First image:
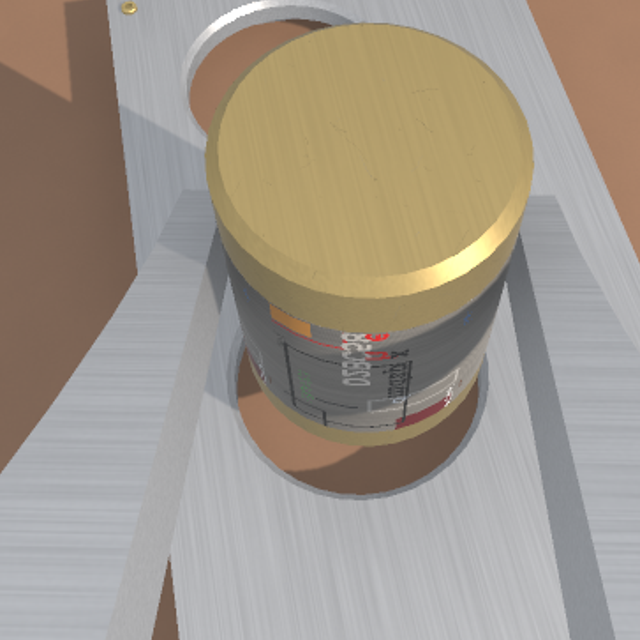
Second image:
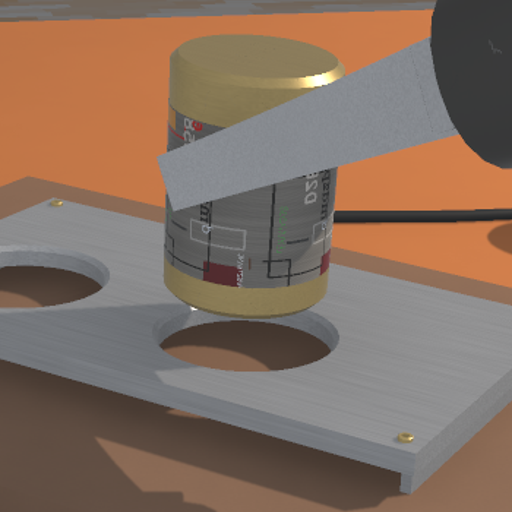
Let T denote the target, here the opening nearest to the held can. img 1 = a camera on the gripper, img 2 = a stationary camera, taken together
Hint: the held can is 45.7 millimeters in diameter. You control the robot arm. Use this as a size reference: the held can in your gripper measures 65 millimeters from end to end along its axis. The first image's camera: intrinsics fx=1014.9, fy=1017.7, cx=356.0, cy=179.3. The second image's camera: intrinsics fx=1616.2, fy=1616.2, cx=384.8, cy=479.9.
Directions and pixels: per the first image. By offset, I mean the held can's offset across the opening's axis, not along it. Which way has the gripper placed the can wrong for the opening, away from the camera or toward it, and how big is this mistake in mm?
Away from the camera, 2.1 mm.
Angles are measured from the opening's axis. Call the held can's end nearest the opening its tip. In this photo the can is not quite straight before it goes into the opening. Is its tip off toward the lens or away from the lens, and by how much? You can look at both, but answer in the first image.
Away from the lens, 2°
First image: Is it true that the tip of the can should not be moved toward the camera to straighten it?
No
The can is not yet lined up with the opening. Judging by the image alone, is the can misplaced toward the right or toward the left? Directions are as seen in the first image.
Toward the right
